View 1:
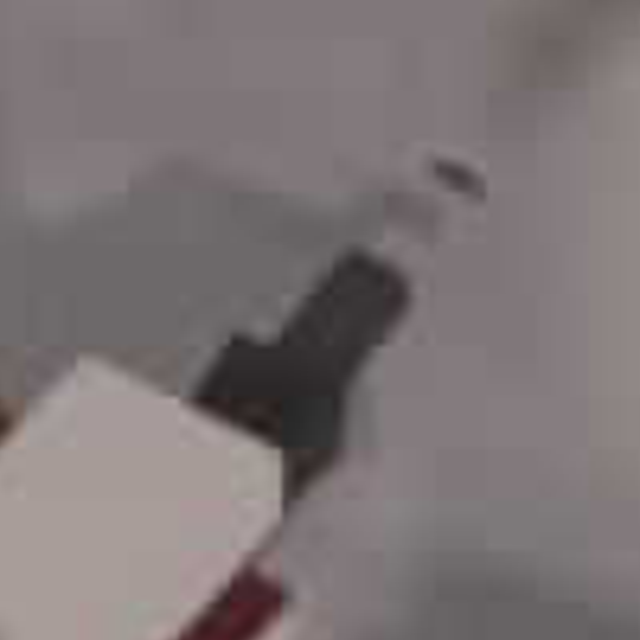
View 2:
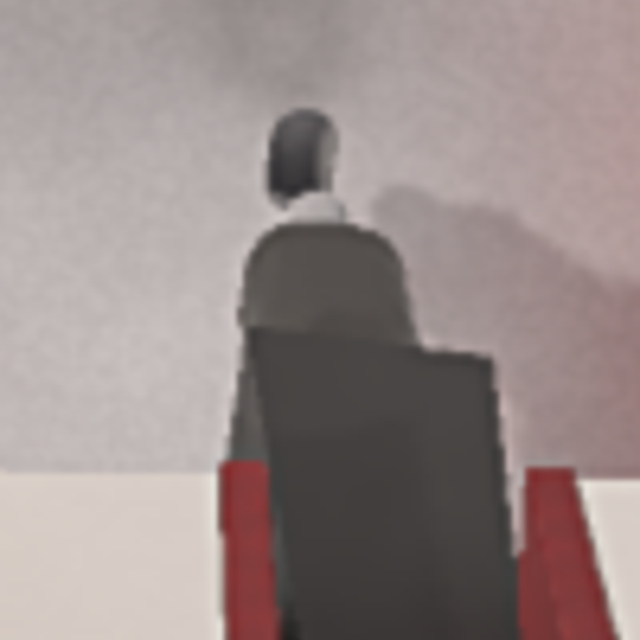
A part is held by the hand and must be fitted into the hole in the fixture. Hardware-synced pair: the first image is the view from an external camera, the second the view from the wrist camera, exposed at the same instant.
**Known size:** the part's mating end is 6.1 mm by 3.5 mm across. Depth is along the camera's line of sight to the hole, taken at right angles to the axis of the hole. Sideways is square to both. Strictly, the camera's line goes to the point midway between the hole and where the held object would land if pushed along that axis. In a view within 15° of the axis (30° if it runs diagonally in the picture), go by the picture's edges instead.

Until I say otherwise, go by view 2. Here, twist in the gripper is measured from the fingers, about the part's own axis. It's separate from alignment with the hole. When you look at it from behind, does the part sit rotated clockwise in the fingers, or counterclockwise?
clockwise
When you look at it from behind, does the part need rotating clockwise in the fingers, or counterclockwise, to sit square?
counterclockwise
